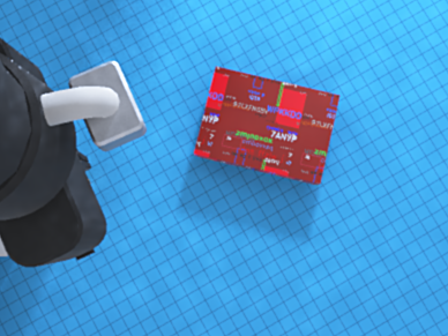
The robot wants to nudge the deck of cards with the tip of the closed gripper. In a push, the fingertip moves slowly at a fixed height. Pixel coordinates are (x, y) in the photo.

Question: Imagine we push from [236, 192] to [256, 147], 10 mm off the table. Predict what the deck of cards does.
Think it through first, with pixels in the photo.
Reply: In the photo, it goes mostly up.
The center of mass is at [266, 126].
The push's line passes through the center of mass.
Pushing up, through the center of mass, slides it with almost no turn.
Answer: It slides along with almost no turn.
